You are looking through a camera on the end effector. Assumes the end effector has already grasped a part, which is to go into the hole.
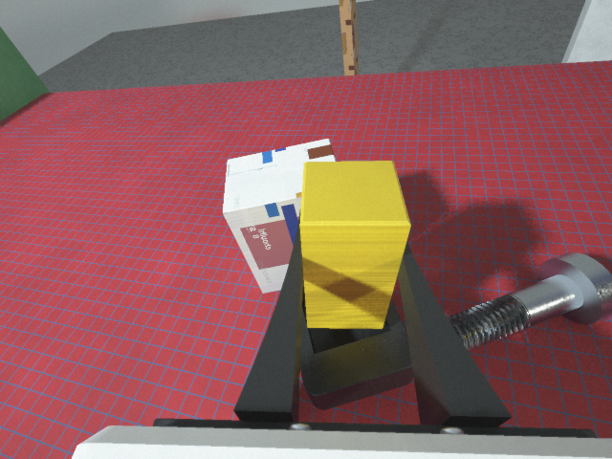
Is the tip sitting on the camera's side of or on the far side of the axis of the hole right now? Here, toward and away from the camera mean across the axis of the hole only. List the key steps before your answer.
Tip at (342, 297), hole at (340, 307)
Gap along the axis ≈ 5.6 mm
Pushed straight in, it lands at (343, 302)
Its miss has a component of 5.0 px away from the camera
Scale that way ≈ 1.54 px/mm
Offset = 5.0 / 1.54 = 3.2 mm
Answer: far side

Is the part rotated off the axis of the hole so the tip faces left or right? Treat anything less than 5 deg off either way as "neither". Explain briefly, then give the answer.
Tip at (342, 297)
50 mm back along its center line: (347, 238)
If it were straight, that would be at (333, 241)
The difference has a component of 14.1 px right
At about 2.17 px/mm, that's 14.1 / 2.17 = 6.5 mm
Its rear end leans asin(6.5 / 50) = 7° that way, so its tip points left
Answer: left

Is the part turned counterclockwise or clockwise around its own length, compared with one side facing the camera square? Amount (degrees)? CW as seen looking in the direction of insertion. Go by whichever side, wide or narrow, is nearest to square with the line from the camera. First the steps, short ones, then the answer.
Across its tip, its midline runs from (310, 297) to (375, 297)
Square to the camera, that would run from (310, 293) to (375, 300)
So it's rolled about 7° counterclockwise
Answer: 7 deg counterclockwise

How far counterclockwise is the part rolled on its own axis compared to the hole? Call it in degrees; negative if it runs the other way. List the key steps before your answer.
Across its tip, its midline runs from (310, 297) to (375, 297)
Matched to the hole, that would run from (311, 304) to (373, 290)
So it's rolled about 15° clockwise
Answer: -15

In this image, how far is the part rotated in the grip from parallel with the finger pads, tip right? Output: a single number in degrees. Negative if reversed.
0

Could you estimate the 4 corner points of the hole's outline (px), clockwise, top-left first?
(297, 287), (363, 268), (391, 330), (314, 354)

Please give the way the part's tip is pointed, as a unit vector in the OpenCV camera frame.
[0.04, 0.69, 0.72]

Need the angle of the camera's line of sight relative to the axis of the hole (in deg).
29

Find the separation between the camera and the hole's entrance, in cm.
19.6 cm
